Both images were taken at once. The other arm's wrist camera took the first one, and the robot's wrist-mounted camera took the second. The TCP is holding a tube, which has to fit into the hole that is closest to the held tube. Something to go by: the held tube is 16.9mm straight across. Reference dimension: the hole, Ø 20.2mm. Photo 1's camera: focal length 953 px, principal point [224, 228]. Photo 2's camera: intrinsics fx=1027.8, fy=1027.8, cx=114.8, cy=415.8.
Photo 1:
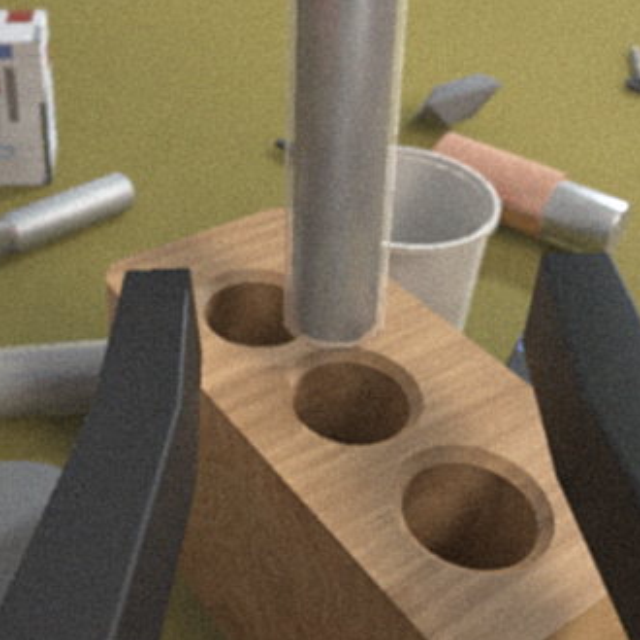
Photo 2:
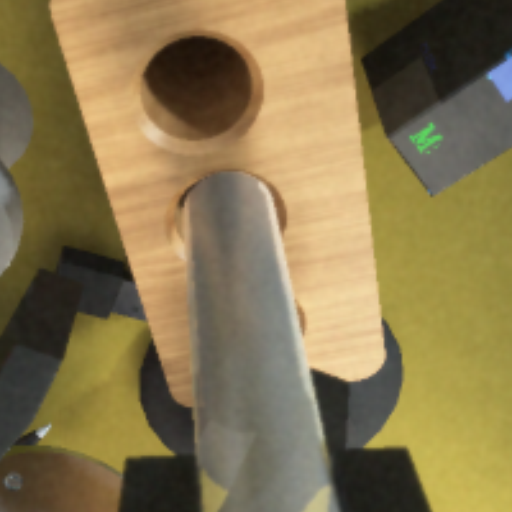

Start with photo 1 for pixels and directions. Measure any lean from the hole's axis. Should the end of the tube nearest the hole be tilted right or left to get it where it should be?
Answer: left

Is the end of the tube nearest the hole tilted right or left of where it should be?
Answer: right

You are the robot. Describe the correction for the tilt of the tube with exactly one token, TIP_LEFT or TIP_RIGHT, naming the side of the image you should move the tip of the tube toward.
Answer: TIP_LEFT

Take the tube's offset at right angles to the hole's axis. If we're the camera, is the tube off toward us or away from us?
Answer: away from us

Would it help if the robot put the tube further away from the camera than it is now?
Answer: No

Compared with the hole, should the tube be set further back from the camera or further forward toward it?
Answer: Further forward

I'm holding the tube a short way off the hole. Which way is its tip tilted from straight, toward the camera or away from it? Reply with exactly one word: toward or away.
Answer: toward

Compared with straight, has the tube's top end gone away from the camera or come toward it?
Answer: Away

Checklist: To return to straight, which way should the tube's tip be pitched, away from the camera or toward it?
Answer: The tip should be pitched 5.9° away from the camera.

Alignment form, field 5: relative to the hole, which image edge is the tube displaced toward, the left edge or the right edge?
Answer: Left edge
